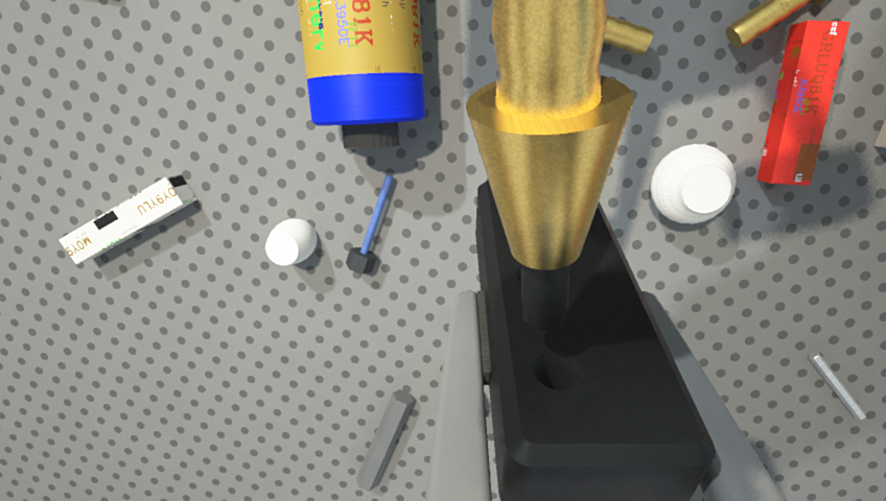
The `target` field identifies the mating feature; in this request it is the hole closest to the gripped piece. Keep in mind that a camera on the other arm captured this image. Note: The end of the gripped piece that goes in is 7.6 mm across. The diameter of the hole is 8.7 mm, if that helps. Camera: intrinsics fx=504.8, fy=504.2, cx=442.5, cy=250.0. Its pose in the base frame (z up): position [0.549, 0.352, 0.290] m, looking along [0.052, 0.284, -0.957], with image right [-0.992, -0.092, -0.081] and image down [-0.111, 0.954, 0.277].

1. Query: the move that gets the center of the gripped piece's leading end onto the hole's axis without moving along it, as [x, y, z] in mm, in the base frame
[-3.2, 1.2, 3.6]
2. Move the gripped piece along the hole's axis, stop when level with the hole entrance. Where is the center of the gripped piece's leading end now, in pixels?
(538, 353)
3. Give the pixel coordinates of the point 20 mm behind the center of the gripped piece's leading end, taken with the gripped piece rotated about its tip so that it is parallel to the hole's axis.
(561, 216)
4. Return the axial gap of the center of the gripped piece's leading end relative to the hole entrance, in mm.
9.7
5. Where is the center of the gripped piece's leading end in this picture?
(544, 314)
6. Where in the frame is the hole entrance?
(557, 370)
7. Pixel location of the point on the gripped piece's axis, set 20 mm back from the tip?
(545, 218)
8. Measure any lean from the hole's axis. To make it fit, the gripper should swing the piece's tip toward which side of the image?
Left
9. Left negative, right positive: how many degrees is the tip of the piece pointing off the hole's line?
6°
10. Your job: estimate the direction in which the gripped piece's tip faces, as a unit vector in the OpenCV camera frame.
[0.11, 0.79, 0.60]
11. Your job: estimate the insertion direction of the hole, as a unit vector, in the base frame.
[-0.06, 0.93, -0.36]
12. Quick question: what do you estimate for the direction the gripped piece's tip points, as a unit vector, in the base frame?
[-0.17, 0.91, -0.37]
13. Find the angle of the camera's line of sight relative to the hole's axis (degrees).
41
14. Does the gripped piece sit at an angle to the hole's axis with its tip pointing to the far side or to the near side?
Far side
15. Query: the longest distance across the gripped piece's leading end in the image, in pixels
45
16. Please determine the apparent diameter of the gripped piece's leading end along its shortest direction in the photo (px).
31
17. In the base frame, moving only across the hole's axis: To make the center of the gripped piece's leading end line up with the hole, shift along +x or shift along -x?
-x
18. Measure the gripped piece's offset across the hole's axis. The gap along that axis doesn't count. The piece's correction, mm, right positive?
3.9 mm
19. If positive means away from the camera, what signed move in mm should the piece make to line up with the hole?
-3.1 mm
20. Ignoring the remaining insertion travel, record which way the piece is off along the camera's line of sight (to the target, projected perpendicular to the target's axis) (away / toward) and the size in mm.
Away, 3.1 mm
